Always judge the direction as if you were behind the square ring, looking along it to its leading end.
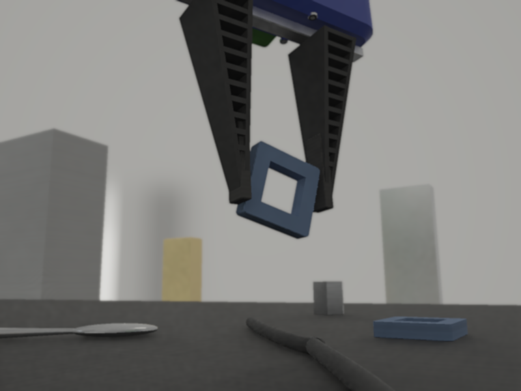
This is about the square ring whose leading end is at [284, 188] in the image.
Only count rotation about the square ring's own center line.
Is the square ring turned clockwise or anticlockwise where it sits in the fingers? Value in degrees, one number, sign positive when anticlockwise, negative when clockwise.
16
